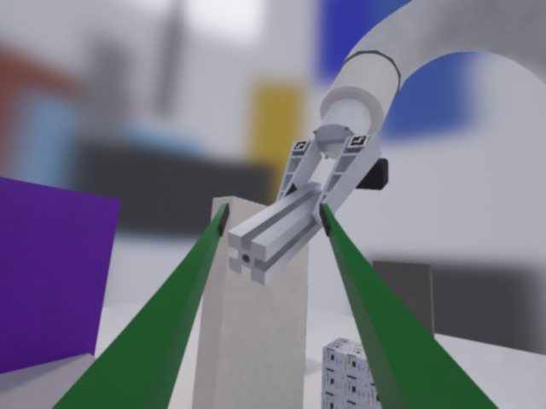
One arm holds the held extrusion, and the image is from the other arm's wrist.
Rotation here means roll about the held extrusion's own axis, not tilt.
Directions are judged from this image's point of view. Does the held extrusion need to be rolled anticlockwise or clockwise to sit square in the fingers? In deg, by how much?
Anticlockwise, 13°

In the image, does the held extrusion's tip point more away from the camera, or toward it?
Toward
